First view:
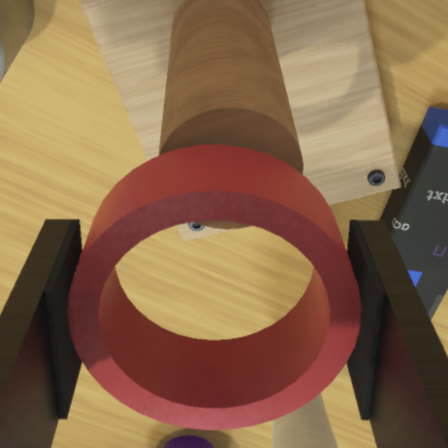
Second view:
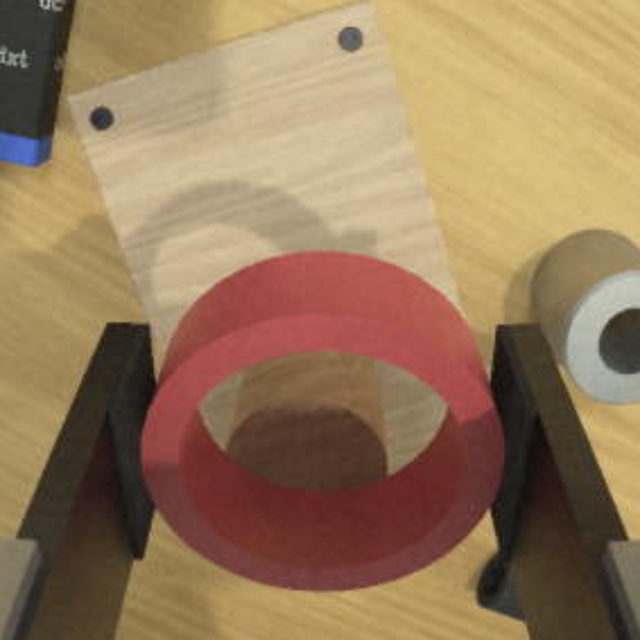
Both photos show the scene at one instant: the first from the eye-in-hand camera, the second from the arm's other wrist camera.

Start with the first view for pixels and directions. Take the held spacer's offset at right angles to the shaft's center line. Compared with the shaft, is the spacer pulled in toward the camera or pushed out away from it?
Pushed out
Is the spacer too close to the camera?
No.
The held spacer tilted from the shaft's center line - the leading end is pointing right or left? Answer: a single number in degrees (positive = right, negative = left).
0.7
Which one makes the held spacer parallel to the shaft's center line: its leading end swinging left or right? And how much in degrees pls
0.7° left
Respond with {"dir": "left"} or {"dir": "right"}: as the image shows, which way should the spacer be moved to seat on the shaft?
{"dir": "right"}
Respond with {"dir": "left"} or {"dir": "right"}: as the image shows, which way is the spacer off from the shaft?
{"dir": "left"}
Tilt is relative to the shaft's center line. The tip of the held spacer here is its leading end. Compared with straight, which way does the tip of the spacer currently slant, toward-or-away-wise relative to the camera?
Away from the camera
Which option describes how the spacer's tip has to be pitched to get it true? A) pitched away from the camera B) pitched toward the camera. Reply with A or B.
B
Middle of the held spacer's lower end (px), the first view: (214, 259)
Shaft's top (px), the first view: (230, 172)
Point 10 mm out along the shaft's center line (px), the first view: (233, 215)
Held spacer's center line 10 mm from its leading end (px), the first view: (214, 301)
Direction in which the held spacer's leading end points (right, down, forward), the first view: [0.00, -0.38, 0.92]
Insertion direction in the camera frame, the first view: [-0.02, -0.51, 0.86]
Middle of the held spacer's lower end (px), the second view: (322, 395)
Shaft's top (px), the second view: (305, 471)
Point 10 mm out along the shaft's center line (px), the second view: (302, 515)
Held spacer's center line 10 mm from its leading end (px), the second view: (322, 448)
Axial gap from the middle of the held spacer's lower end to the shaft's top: 4 mm
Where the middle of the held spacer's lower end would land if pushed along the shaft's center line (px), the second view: (323, 380)
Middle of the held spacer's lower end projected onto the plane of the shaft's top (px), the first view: (214, 242)
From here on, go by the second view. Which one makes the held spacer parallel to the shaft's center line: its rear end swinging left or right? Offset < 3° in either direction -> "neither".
neither
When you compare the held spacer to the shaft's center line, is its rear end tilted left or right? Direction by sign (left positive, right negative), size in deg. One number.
-1.5
